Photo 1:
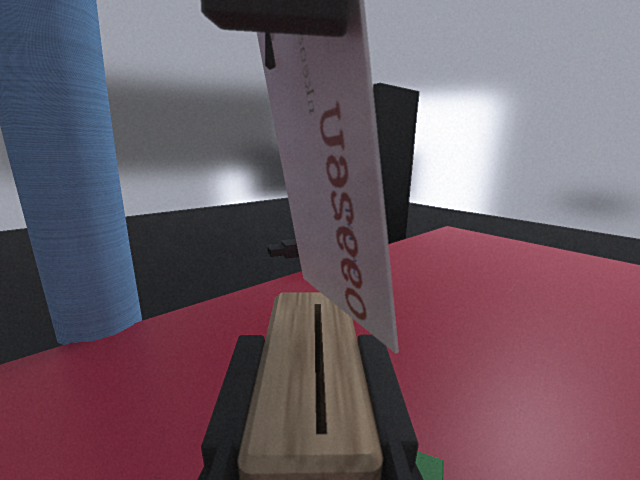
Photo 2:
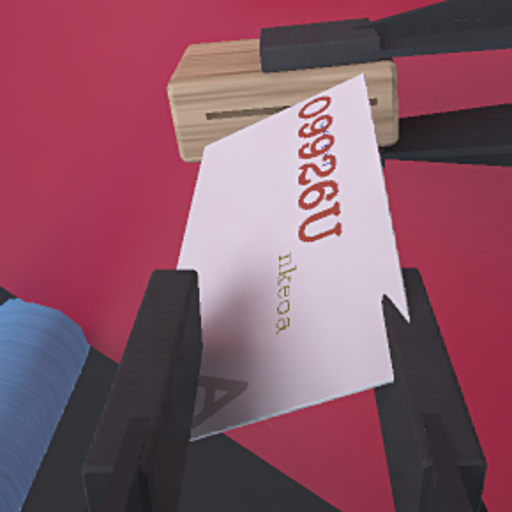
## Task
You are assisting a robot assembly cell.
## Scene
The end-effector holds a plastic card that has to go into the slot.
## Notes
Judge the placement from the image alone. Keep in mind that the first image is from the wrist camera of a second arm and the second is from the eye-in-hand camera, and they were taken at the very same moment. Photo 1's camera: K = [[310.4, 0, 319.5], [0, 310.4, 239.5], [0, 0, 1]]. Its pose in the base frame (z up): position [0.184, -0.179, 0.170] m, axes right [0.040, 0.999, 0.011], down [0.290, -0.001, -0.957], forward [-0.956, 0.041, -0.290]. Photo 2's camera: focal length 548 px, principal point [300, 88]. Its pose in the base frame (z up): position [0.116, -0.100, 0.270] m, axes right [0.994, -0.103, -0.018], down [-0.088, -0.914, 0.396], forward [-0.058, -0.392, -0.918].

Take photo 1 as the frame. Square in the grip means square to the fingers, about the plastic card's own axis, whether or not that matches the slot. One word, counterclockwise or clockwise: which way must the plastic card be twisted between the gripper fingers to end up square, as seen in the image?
clockwise

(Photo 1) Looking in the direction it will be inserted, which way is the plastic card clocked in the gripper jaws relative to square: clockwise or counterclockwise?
Counterclockwise

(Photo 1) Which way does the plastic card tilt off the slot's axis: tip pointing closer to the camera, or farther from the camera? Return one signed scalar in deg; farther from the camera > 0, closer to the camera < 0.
-1

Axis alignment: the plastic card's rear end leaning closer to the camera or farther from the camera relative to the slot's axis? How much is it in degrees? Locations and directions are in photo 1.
1° farther

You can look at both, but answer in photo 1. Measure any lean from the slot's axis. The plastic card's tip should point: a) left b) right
a

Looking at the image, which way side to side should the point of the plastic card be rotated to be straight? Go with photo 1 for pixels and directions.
Left

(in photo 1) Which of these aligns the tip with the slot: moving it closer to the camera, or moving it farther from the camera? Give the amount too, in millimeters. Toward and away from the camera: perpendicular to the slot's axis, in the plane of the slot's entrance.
3.0 mm closer

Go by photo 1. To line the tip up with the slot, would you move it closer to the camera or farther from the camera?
Closer

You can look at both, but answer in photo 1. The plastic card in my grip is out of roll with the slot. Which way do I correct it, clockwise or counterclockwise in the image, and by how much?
Clockwise, by 24°.

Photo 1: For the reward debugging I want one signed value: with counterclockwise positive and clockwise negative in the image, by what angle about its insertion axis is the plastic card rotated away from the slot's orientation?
24°
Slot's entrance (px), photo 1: [319, 351]
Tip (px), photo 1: [339, 306]
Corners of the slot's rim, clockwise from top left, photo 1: [314, 304], [320, 304], [327, 434], [316, 434]
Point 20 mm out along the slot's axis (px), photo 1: [319, 293]
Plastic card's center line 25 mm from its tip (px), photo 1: [326, 226]
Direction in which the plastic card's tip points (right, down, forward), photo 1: [0.16, 0.94, 0.29]
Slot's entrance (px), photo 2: [291, 109]
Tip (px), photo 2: [281, 112]
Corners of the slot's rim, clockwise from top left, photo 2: [205, 113], [377, 98], [377, 105], [206, 120]
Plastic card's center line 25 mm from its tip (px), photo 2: [278, 168]
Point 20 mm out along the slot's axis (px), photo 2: [292, 138]
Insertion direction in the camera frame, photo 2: [-0.02, -0.39, 0.92]
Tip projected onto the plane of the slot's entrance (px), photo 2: [282, 93]
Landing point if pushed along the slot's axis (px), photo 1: [337, 345]

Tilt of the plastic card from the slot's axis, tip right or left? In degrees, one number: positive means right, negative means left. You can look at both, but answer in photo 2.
1
